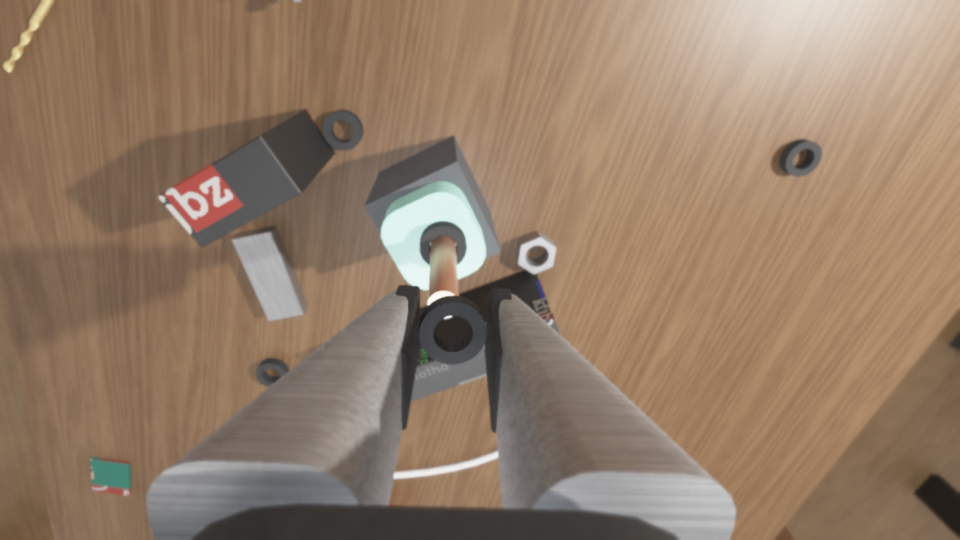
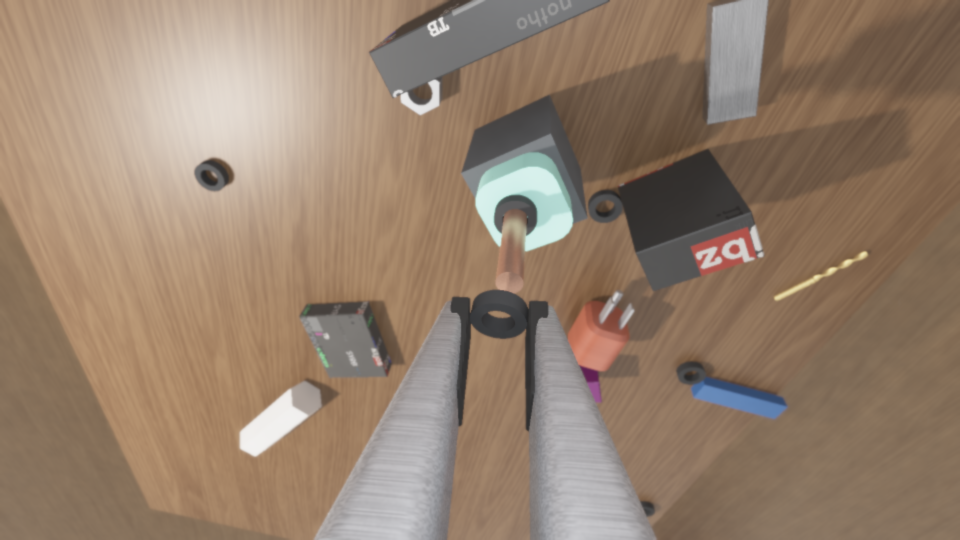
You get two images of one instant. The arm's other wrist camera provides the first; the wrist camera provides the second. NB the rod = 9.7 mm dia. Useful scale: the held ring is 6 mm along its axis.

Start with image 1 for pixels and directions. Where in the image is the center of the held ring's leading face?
x=451, y=325
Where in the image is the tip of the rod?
x=443, y=304
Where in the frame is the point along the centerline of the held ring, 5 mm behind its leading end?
x=453, y=332
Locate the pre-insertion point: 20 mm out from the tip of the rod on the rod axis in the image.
x=443, y=343
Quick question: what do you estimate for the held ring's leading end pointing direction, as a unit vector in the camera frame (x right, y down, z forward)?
[-0.09, -0.29, 0.95]
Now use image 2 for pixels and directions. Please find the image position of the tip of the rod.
x=509, y=283
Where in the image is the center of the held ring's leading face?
x=500, y=307
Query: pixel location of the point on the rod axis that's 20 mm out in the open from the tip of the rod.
x=505, y=322
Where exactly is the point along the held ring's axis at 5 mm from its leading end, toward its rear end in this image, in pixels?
x=498, y=319
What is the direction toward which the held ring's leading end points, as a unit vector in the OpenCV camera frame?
[0.16, -0.72, 0.68]
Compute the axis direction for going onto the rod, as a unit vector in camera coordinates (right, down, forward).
[0.13, -0.60, 0.79]
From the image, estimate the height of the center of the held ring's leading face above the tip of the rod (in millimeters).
12.3
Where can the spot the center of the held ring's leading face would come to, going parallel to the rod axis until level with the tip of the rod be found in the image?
x=502, y=284
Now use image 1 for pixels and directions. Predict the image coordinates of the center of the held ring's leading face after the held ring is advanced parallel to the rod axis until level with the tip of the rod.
x=451, y=303
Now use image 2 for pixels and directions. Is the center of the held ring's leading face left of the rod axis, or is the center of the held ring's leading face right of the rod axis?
left
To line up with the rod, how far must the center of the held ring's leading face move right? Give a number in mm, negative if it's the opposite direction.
+2.2
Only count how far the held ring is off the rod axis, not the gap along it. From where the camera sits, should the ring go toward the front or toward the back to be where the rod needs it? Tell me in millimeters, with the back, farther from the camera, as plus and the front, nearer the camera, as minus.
-0.8 mm
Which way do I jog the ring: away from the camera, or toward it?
toward
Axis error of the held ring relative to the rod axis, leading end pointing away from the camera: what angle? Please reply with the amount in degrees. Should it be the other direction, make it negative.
-10
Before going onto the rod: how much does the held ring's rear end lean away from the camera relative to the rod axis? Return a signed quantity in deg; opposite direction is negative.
+10
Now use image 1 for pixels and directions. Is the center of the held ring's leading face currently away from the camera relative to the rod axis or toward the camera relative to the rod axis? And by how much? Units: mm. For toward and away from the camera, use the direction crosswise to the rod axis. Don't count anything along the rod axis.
0.6 mm toward
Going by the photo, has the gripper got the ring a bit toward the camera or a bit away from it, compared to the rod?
A bit toward the camera, 0.6 mm.
